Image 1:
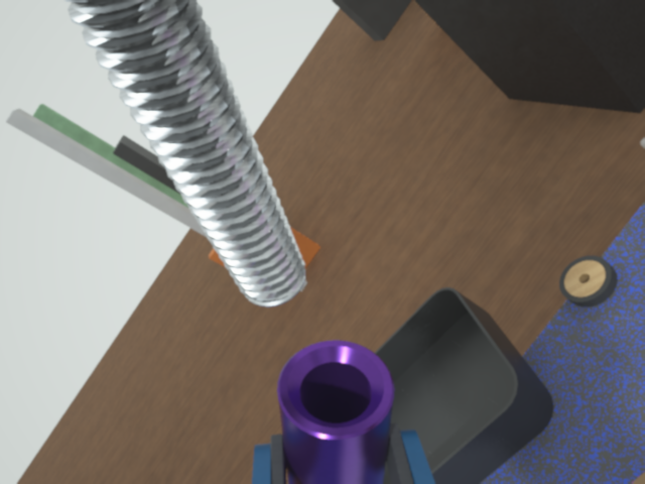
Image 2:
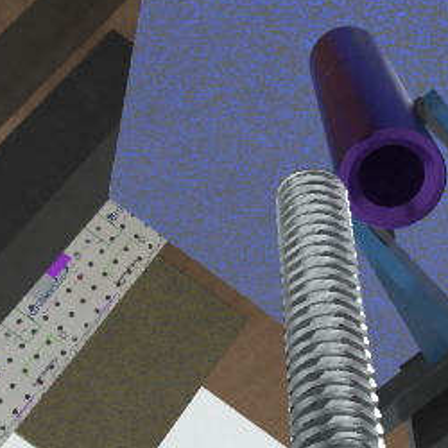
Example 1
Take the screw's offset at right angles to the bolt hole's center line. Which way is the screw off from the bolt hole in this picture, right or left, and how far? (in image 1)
Left, 10 mm
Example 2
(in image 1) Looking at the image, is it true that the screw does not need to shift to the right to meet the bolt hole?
No
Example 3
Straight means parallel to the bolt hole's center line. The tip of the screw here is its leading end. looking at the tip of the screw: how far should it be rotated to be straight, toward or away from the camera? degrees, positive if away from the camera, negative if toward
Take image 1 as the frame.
-14°
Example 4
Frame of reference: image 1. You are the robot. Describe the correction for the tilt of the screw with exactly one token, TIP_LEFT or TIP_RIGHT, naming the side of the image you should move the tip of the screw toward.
TIP_LEFT
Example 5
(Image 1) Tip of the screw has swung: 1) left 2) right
2
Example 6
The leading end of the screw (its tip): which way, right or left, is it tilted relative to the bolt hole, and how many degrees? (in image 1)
Right, 11°
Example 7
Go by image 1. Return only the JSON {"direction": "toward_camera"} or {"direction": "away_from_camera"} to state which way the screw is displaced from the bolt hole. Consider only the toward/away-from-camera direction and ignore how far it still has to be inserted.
{"direction": "away_from_camera"}
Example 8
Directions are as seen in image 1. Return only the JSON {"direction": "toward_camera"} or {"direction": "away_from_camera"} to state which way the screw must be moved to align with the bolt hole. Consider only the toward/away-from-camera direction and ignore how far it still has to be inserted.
{"direction": "toward_camera"}
